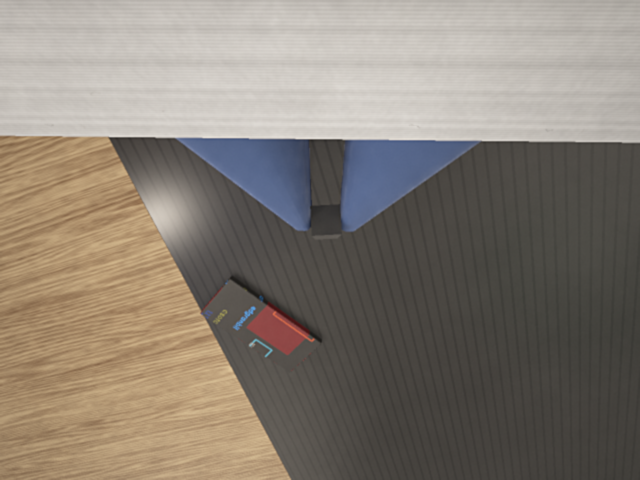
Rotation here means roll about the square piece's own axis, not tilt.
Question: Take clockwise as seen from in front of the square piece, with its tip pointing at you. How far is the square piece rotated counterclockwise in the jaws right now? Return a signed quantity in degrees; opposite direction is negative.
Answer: -4
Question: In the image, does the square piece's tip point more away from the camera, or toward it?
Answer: Away
